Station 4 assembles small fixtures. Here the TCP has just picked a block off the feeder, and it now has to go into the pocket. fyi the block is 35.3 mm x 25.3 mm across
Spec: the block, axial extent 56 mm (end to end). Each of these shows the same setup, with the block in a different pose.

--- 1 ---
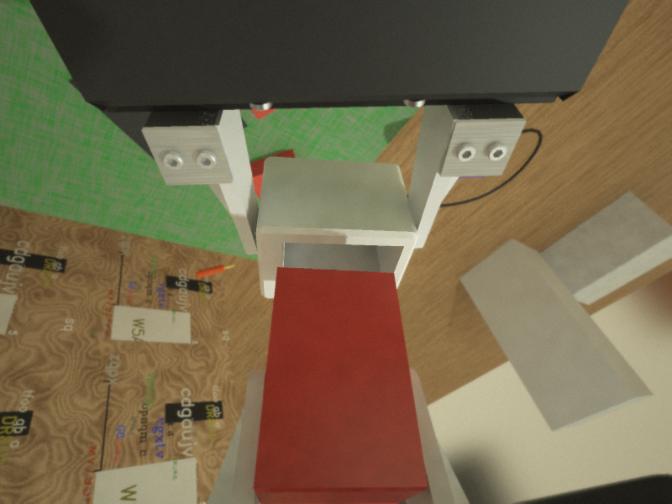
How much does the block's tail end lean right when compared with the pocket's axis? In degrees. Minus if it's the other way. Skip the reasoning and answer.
-2
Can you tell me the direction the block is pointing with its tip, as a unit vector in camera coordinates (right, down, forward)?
[-0.02, -0.76, 0.65]

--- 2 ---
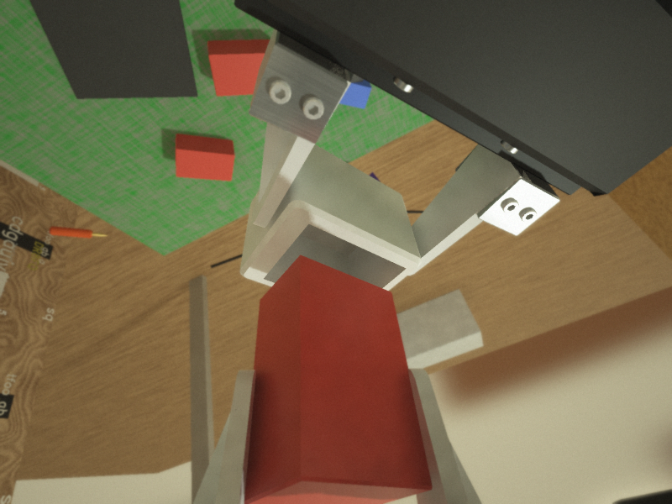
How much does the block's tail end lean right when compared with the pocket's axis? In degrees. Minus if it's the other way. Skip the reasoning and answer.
0
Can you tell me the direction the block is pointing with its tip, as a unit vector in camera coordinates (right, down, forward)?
[-0.07, -0.73, 0.68]

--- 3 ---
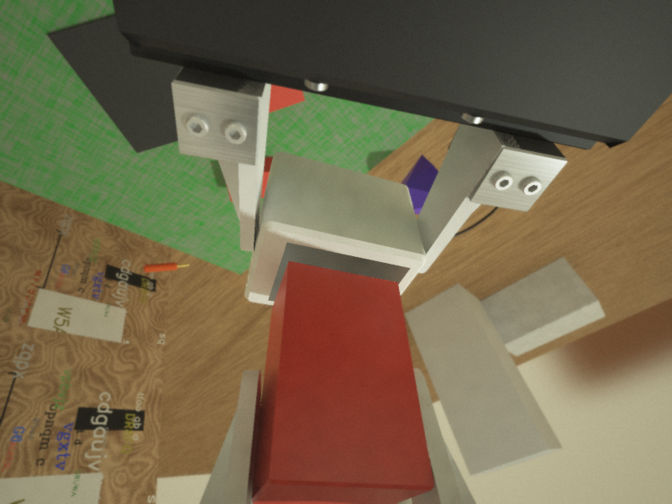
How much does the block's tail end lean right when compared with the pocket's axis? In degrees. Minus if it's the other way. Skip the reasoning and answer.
0
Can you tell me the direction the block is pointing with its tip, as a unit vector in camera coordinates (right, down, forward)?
[-0.02, -0.73, 0.68]

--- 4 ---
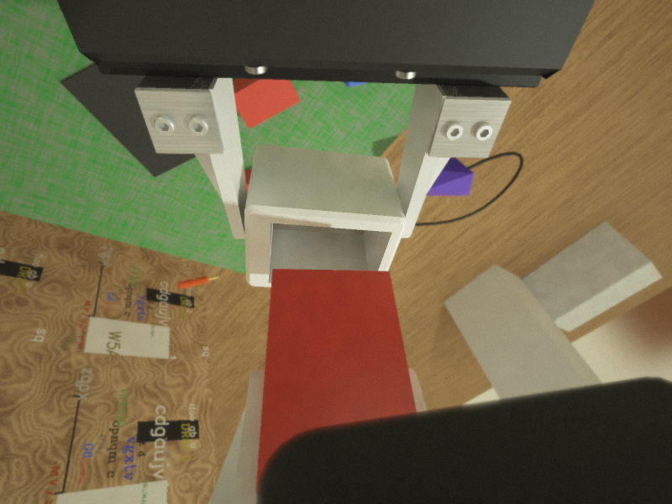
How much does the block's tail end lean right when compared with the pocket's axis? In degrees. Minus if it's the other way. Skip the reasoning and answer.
0
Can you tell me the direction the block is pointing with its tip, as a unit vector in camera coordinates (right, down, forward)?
[-0.06, -0.76, 0.65]

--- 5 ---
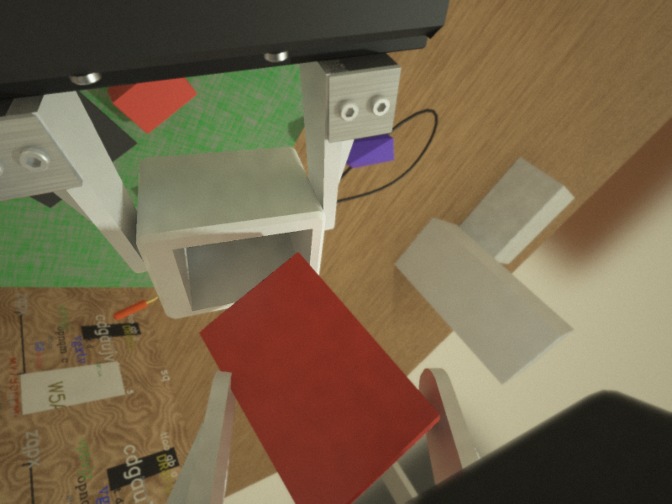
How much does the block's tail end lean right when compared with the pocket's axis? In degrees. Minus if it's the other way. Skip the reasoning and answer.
19
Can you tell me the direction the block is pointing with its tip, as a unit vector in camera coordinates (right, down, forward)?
[-0.60, -0.64, 0.48]

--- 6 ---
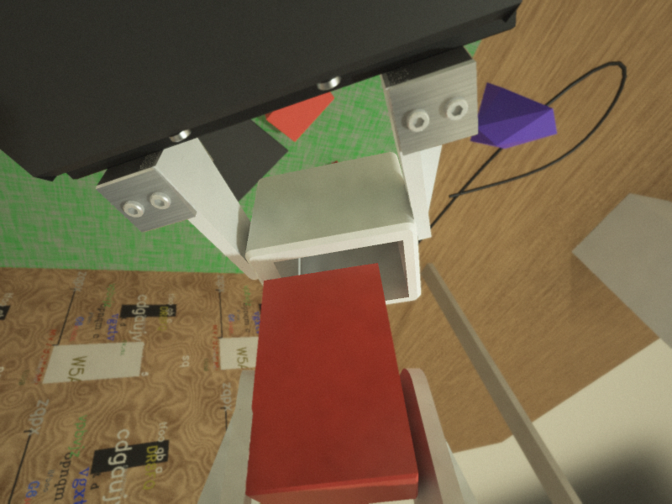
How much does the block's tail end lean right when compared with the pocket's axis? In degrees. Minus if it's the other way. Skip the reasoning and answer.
1
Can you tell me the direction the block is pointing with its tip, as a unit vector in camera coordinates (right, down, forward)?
[-0.06, -0.72, 0.69]

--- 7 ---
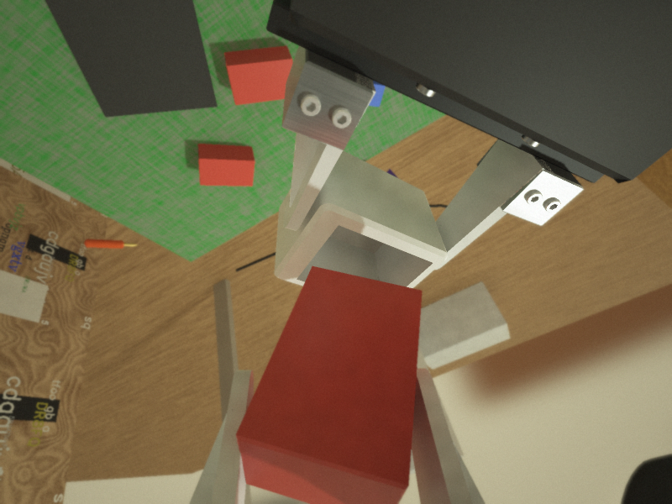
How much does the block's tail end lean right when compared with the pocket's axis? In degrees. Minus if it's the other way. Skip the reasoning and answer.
-16
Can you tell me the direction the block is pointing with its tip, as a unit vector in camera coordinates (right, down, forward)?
[0.23, -0.59, 0.77]

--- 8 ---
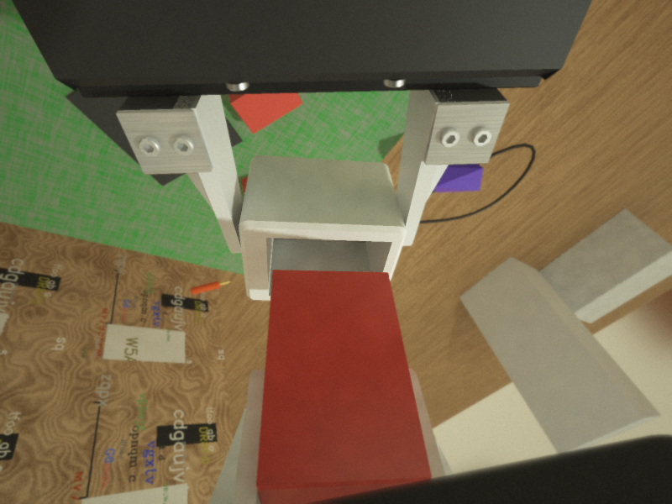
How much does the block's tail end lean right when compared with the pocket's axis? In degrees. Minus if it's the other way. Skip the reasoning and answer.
0
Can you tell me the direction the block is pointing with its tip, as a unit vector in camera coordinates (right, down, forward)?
[-0.06, -0.72, 0.69]
